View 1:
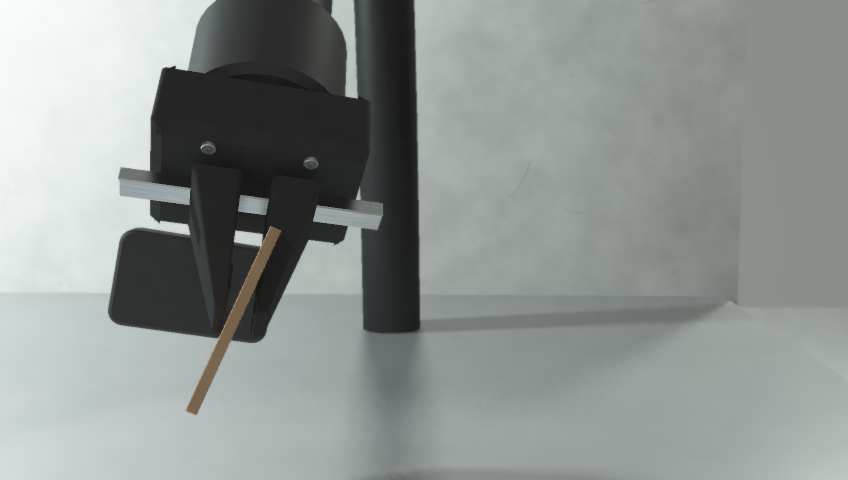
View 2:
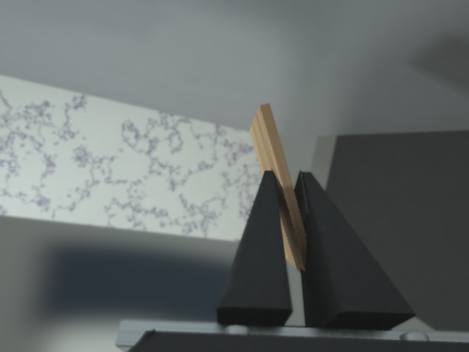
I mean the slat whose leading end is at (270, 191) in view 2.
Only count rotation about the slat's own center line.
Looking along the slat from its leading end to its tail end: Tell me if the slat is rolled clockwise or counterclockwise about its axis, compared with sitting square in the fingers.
clockwise

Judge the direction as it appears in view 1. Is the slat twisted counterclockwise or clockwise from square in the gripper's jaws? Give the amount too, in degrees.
17 degrees clockwise

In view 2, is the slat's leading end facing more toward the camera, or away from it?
away

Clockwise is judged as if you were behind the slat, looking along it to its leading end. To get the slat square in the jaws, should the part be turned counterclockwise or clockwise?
clockwise
